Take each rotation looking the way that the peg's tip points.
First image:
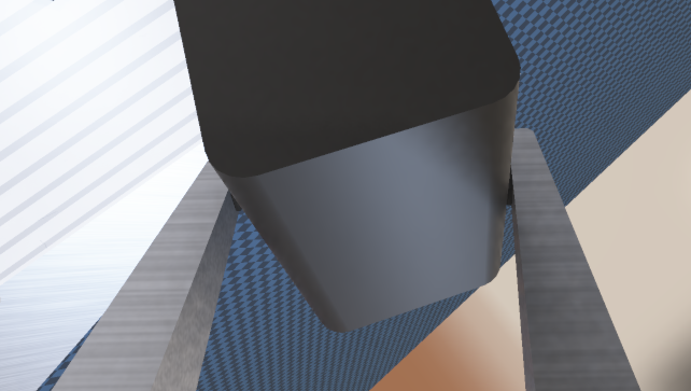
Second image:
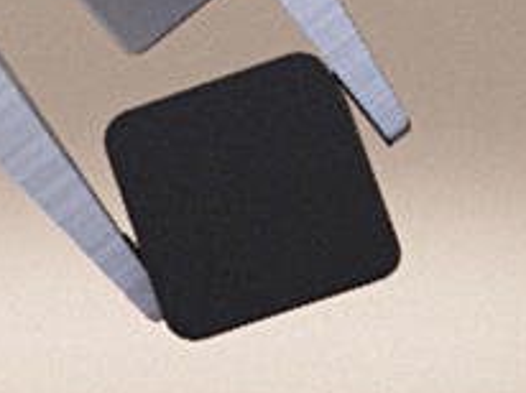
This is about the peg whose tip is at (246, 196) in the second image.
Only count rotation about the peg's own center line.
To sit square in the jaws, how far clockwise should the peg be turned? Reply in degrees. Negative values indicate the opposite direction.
18
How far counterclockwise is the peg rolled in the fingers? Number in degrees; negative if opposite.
18
